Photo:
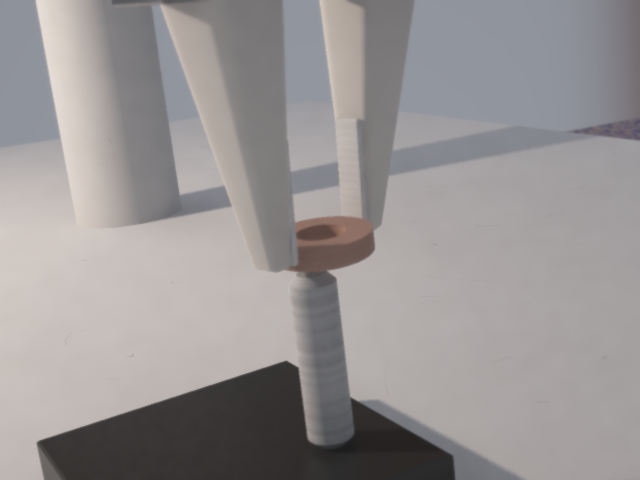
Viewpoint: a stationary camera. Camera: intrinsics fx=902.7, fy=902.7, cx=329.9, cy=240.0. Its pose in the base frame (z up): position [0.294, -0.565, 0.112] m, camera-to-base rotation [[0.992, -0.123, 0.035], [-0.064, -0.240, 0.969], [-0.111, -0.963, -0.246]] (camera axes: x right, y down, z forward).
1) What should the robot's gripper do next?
Swing the held object's back end 4° away from the viewer, pivoting on its lower end. Shift the held object 3.1 mm to the left and 1.6 mm toward the viewer. Then guide it straight on.
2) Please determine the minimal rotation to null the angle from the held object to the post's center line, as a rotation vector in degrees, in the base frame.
[-4, 1, 0]
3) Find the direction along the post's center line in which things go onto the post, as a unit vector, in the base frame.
[0.00, 0.00, -1.00]
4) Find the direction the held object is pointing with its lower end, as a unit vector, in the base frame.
[0.01, 0.06, -1.00]
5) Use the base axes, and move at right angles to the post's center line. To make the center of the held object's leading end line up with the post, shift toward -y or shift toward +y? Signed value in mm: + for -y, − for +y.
1.6
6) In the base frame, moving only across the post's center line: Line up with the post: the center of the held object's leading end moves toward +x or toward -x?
-x
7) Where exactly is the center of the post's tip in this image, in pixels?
(311, 273)
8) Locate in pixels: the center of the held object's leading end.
(323, 253)
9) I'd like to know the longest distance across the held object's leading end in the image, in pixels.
105 px
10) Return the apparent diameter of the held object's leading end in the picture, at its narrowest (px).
33 px
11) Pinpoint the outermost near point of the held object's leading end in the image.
(325, 271)
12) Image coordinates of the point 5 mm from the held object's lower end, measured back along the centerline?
(320, 232)
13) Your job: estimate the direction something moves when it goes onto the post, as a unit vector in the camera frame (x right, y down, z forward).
[0.11, 0.96, 0.25]
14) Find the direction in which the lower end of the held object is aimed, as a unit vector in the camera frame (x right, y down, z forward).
[0.12, 0.94, 0.31]
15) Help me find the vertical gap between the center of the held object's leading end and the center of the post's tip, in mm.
3.6 mm
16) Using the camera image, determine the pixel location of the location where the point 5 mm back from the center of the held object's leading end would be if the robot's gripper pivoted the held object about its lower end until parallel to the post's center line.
(320, 232)
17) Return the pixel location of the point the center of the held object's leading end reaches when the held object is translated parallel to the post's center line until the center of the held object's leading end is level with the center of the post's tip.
(324, 269)
